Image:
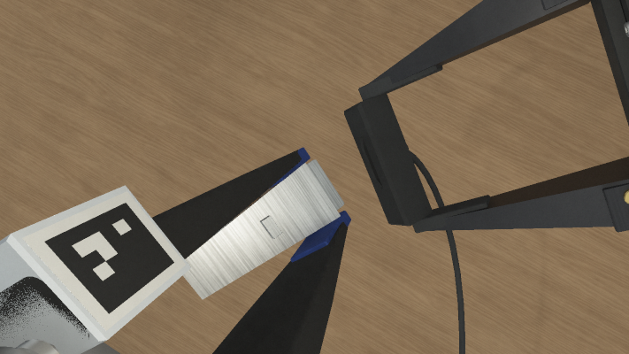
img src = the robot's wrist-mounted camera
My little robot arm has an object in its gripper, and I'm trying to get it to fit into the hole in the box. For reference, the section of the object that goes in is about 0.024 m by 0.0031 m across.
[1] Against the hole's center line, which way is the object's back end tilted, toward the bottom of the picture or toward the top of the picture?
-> Down
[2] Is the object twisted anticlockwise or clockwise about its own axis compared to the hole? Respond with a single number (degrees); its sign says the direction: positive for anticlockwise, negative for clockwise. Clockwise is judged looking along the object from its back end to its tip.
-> +1
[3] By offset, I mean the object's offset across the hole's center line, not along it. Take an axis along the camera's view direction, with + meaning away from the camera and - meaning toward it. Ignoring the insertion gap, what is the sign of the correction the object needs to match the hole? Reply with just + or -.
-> -
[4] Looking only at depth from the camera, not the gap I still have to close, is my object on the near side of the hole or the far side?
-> It's on the far side.
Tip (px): (329, 181)
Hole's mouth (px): (370, 163)
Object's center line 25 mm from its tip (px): (280, 216)
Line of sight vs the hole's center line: 63°
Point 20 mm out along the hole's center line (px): (333, 180)
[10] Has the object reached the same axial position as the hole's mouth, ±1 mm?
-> No
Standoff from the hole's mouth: 21.1 mm
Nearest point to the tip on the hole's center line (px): (330, 181)
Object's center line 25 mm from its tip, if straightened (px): (274, 206)
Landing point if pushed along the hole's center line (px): (368, 164)
